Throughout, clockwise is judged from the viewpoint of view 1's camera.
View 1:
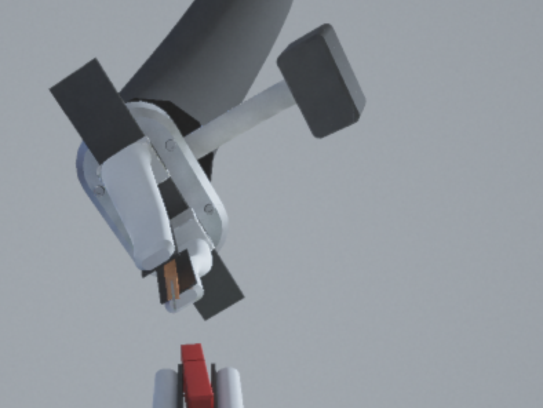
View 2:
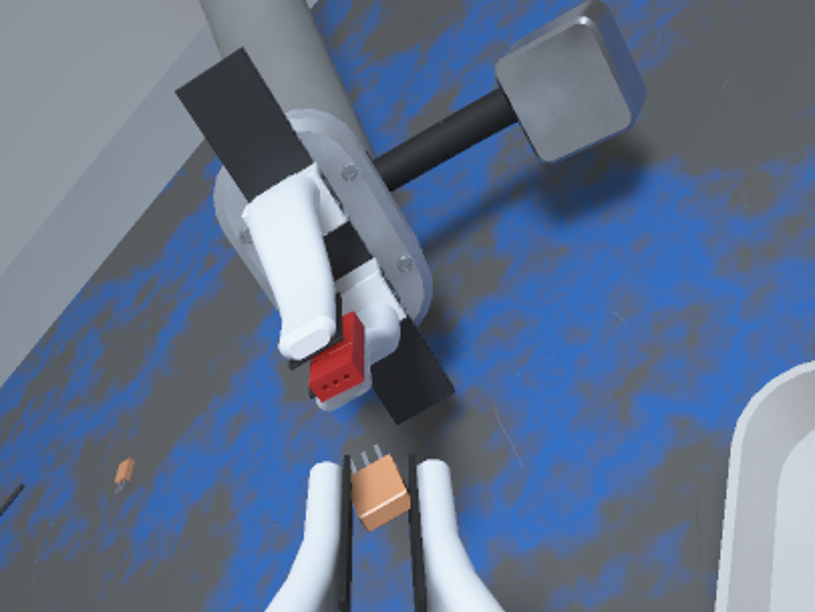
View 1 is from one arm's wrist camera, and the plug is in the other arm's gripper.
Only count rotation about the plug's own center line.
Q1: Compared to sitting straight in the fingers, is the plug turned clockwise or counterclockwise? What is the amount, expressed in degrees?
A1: Clockwise, 26.4°
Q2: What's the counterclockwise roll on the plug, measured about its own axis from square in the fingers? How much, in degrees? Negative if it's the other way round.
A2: -26.4
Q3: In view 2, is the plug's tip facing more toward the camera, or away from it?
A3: Away
